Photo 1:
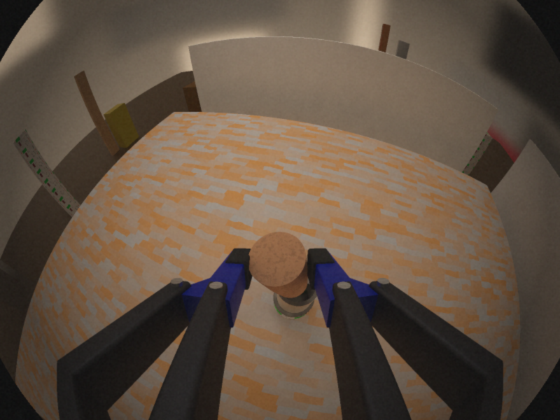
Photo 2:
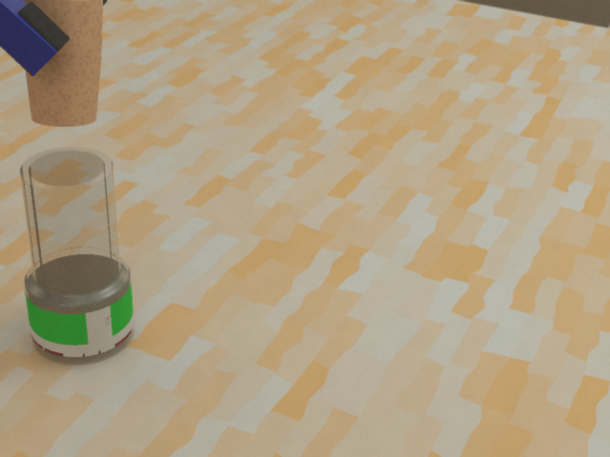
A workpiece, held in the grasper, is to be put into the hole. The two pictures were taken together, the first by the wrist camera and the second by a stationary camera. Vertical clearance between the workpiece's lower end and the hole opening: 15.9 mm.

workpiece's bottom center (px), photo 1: (290,281)
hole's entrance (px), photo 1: (298,284)
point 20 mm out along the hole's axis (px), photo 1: (300,276)
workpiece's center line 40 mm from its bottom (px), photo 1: (277,259)
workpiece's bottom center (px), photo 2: (64,118)
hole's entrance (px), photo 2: (66,167)
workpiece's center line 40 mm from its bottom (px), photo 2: (61,3)
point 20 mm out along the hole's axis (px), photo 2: (61,116)
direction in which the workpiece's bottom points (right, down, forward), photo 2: [-0.06, 0.94, 0.34]
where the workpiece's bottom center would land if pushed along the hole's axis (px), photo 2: (68,158)
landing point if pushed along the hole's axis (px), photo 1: (289,287)
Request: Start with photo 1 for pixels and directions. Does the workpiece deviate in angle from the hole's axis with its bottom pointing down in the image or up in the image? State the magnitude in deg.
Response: 0 degrees
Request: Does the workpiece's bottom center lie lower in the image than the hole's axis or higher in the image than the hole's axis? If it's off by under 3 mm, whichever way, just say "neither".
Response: neither
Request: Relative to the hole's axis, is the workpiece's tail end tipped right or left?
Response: left
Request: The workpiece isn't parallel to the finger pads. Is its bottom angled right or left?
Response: right
